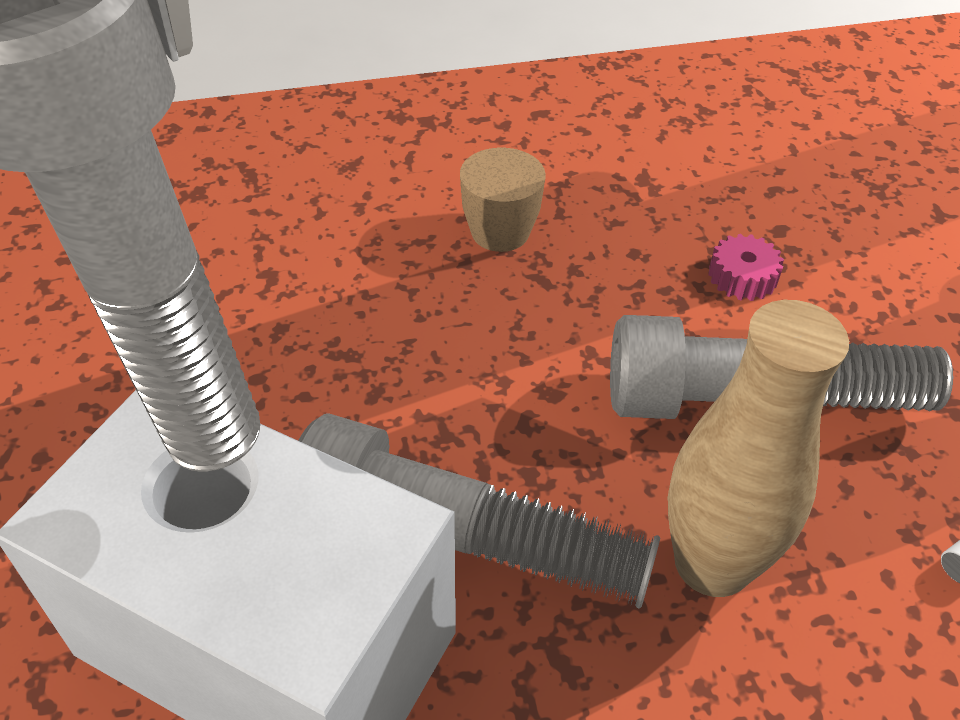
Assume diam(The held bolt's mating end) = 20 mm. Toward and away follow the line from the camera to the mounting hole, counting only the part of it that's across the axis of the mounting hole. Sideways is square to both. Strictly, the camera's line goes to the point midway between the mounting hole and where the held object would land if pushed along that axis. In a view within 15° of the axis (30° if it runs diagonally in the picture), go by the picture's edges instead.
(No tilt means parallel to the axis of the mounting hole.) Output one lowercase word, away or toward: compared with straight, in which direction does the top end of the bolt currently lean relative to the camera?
away

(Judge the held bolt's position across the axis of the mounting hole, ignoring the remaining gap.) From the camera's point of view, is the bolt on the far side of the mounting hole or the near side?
The near side

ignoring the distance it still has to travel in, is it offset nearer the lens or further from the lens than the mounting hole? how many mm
nearer the lens, 3.8 mm

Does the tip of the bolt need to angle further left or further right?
Further left

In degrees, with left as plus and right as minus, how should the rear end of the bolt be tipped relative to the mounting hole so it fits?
-4°

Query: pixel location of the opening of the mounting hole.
(200, 482)

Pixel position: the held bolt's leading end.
(214, 434)

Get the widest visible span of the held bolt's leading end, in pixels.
91 px

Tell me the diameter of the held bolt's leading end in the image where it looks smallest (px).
66 px

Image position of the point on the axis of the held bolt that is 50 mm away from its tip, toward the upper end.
(135, 254)

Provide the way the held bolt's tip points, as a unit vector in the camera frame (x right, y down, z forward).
[0.07, 0.66, 0.75]

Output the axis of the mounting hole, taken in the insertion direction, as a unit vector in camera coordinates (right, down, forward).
[-0.01, 0.66, 0.75]

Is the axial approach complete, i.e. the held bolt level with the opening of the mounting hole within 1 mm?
no

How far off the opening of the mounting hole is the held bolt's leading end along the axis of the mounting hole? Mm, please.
19.2 mm

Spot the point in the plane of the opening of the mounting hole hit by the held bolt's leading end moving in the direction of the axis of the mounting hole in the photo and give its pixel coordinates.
(230, 487)

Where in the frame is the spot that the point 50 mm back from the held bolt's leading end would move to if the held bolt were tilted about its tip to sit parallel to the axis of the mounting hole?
(159, 255)

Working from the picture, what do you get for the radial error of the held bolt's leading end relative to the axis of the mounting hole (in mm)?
6.9 mm
